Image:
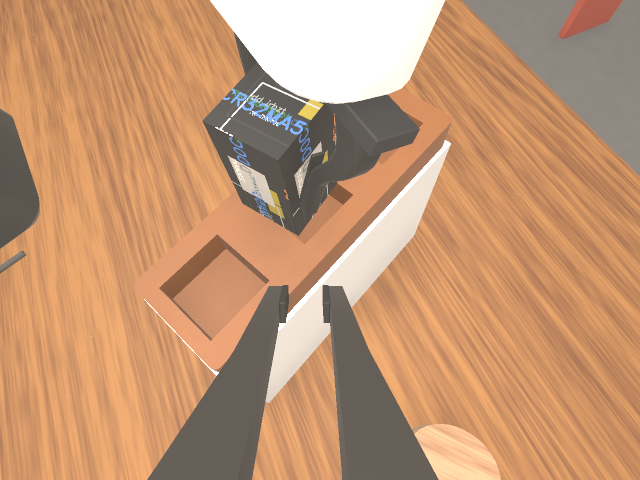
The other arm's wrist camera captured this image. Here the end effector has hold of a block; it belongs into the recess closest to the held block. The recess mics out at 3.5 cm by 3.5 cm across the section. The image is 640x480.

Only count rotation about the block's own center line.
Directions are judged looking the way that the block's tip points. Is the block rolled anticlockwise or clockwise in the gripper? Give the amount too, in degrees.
26° anticlockwise
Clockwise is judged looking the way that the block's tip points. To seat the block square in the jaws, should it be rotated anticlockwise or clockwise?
Clockwise
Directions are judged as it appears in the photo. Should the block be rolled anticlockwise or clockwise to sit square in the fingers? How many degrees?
26° clockwise
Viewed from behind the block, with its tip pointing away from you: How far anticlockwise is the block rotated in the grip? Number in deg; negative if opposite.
26
